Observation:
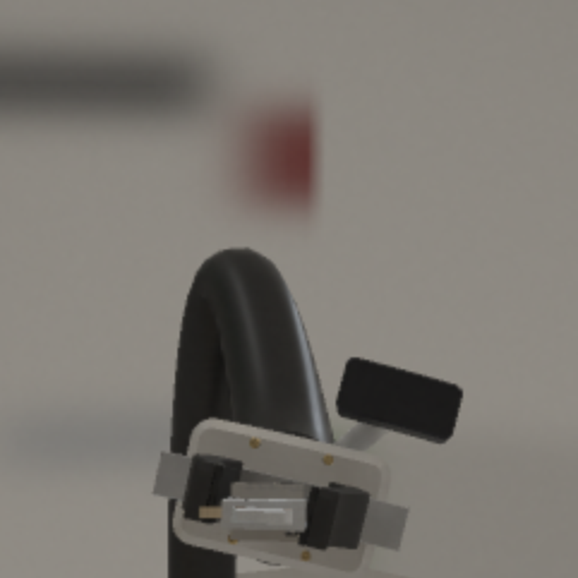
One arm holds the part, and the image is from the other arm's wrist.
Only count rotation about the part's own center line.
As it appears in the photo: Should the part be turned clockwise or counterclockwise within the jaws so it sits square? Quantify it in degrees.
Clockwise, 11°
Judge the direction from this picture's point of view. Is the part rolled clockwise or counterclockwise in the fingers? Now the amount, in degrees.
Counterclockwise, 11°
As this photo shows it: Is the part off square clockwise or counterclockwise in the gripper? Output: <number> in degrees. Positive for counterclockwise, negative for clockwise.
11
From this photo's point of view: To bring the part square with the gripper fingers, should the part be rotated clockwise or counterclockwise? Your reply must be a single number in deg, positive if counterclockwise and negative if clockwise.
-11
